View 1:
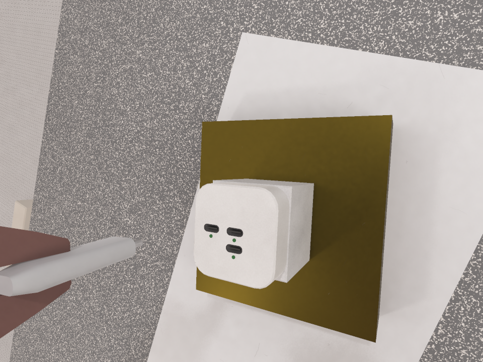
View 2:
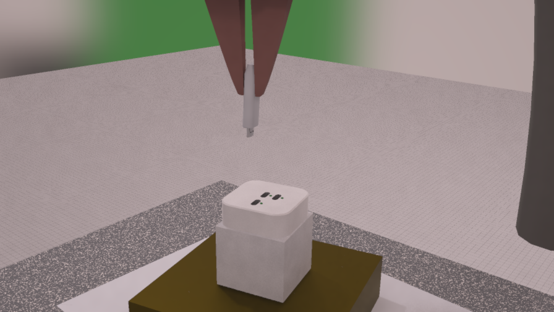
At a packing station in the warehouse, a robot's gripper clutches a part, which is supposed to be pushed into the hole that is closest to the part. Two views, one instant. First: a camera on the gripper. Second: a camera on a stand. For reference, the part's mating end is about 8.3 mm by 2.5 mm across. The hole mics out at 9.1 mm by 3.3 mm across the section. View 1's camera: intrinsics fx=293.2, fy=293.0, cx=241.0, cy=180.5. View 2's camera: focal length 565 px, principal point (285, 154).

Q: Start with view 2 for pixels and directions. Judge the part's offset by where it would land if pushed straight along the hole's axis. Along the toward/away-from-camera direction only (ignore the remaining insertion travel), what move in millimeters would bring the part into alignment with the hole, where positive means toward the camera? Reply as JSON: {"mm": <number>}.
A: {"mm": -3}
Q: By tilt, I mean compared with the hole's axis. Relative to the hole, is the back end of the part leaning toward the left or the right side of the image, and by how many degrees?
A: Toward the right side, 2.6 degrees
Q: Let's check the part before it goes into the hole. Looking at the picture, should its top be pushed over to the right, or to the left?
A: Left
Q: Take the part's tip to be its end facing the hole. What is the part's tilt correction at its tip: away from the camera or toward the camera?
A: The tip needs 2.9° away from the camera.
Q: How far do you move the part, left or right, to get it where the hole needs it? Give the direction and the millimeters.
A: 4 mm right
